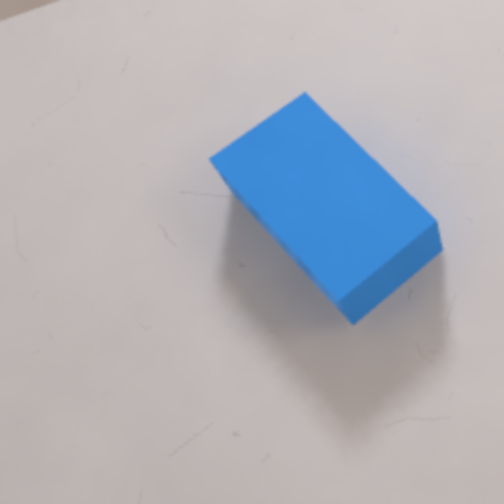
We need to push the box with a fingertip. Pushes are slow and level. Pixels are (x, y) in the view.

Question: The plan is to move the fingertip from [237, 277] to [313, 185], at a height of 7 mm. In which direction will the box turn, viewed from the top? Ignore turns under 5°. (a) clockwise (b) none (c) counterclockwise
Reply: a
